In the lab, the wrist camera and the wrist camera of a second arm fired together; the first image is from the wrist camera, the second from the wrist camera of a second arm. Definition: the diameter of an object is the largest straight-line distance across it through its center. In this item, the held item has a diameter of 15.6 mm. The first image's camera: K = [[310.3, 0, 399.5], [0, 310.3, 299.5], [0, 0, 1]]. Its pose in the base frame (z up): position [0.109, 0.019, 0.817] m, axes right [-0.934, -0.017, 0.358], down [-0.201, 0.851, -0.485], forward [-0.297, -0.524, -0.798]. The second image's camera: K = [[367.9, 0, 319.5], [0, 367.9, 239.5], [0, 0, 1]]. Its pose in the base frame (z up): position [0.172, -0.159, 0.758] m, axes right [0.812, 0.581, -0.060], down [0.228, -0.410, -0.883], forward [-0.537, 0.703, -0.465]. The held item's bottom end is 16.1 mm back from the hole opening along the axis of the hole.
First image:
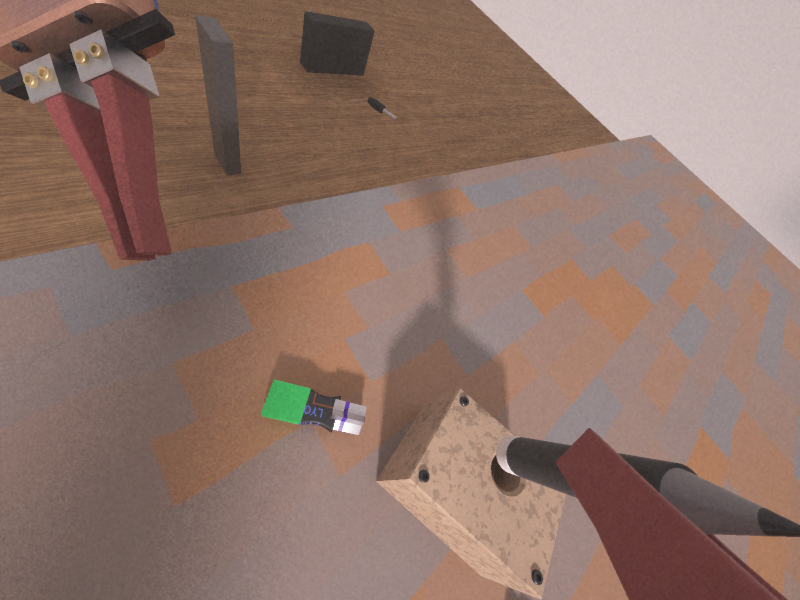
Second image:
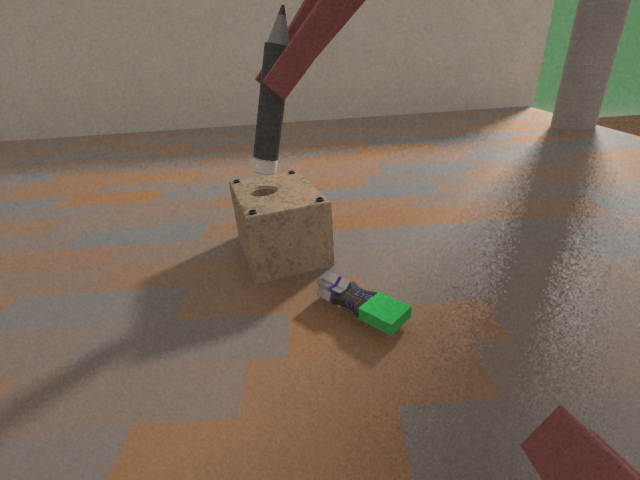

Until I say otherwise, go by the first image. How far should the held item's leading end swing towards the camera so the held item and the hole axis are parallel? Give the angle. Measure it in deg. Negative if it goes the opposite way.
9
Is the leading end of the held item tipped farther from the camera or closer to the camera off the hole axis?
Farther
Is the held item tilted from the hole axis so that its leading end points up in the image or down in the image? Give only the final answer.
Up
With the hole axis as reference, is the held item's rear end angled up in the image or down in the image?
Down
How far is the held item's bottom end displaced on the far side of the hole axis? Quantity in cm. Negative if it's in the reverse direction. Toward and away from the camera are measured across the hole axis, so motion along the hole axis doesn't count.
-0.91
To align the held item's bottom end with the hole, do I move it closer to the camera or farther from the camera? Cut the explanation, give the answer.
Farther
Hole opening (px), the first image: (508, 471)
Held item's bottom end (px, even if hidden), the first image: (510, 453)
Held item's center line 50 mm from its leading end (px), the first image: (601, 477)
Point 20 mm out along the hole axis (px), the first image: (536, 469)
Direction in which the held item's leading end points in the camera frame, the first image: [-0.23, 0.31, 0.92]
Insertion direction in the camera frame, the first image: [-0.36, 0.48, 0.80]
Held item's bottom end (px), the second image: (263, 172)
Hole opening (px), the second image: (262, 190)
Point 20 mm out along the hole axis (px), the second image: (258, 162)
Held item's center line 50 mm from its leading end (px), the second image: (273, 89)
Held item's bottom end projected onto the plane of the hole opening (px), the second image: (267, 196)
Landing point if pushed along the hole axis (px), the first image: (489, 456)
